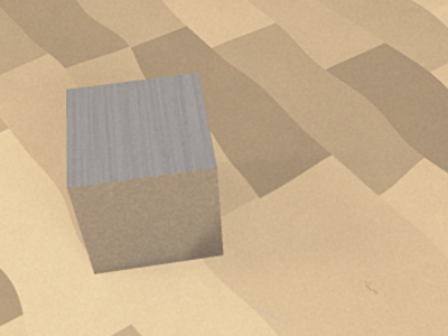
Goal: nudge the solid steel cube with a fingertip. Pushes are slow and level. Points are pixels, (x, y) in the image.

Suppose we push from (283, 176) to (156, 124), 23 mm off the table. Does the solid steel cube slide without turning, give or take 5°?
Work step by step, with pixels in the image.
In the image, it goes mostly left.
The center of mass is at (146, 173). Projected to the push's height, it's at (145, 168).
The push's line passes above the center of mass.
Pushing left, above the center of mass, turns it counterclockwise.
Answer: No
